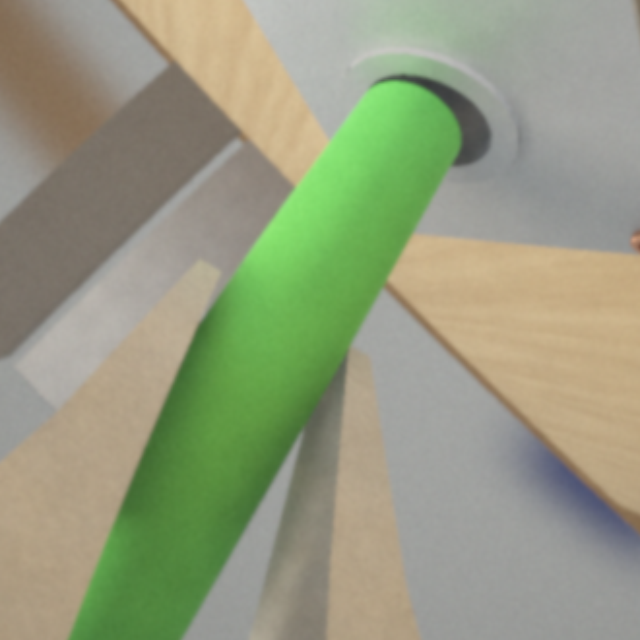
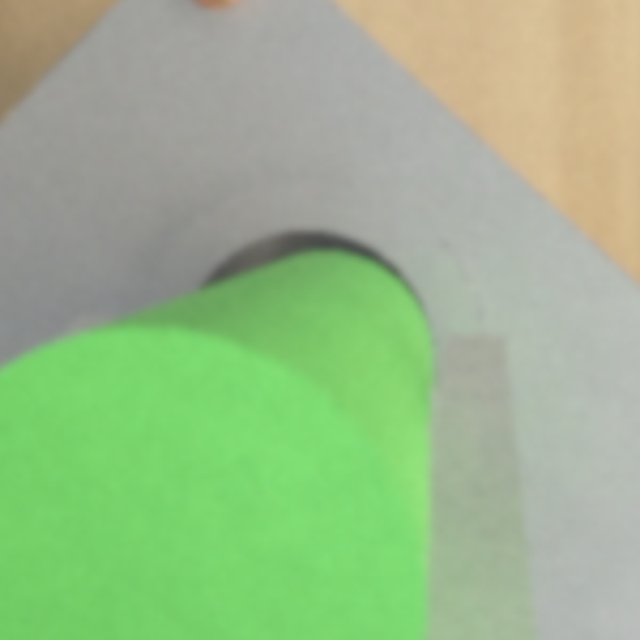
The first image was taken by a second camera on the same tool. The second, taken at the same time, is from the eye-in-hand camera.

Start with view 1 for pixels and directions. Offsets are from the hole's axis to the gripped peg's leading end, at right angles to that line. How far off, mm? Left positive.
2.2 mm

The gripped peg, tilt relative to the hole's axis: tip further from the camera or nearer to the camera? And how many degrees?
further, 9.2°

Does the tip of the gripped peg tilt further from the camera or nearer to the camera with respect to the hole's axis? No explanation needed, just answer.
further

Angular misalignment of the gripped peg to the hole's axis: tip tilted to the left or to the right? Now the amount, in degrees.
right, 4.9°

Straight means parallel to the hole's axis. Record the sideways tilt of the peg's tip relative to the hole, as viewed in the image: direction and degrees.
Right, 4.9°

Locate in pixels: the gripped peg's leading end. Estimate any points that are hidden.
(409, 127)

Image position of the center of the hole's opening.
(427, 122)

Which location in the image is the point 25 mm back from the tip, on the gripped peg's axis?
(336, 241)

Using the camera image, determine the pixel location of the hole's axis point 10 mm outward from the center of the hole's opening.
(404, 172)

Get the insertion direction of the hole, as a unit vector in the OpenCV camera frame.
[0.35, -0.75, 0.56]

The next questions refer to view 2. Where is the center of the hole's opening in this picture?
(304, 358)

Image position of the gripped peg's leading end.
(326, 357)

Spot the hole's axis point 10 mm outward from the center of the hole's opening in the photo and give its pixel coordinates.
(279, 350)

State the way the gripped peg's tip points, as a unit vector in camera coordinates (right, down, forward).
[-0.10, 0.12, 0.99]

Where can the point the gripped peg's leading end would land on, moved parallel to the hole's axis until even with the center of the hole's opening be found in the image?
(332, 359)

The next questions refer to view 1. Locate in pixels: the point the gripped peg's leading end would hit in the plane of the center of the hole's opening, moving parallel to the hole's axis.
(414, 115)

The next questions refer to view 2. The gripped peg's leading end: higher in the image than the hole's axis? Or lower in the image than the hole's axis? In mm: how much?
0.0 mm

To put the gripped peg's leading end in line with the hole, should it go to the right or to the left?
left

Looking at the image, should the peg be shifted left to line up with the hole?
Yes
